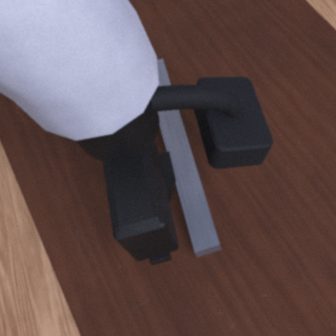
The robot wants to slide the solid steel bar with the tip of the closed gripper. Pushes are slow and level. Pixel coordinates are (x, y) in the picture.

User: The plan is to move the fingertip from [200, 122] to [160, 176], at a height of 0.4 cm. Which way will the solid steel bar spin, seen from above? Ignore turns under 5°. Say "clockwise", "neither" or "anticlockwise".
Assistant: neither
